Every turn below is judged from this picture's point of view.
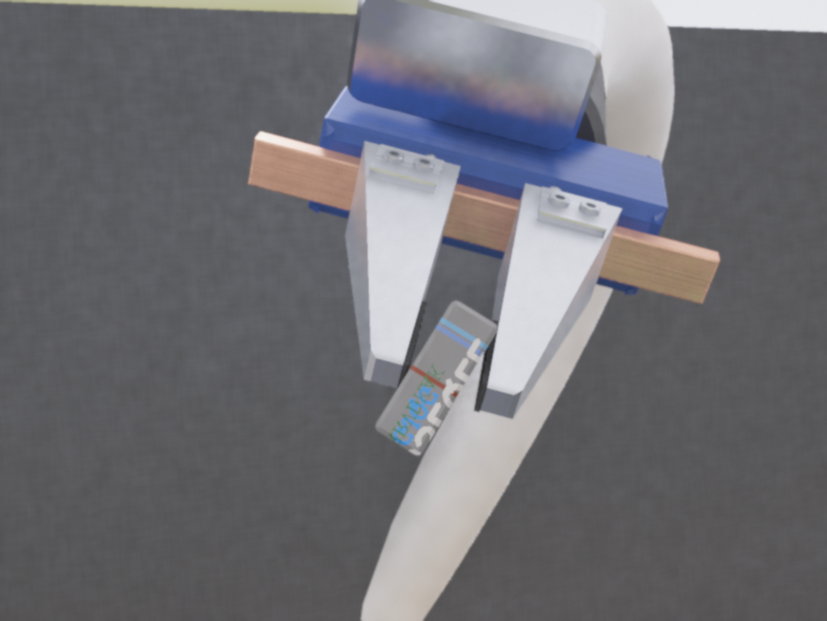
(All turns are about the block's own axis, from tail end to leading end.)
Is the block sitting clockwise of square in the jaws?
Yes
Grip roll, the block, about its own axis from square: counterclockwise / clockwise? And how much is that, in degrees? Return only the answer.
Clockwise, 17°
